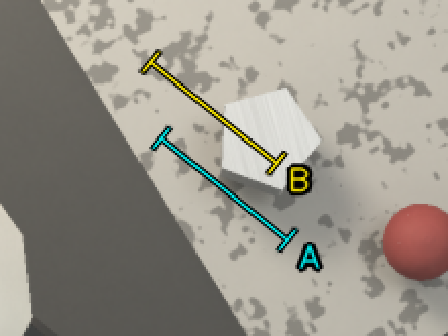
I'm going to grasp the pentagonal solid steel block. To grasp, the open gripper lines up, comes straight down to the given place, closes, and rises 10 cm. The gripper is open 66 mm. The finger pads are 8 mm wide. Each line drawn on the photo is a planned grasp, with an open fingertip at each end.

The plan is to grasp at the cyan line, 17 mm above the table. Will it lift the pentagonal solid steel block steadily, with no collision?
No
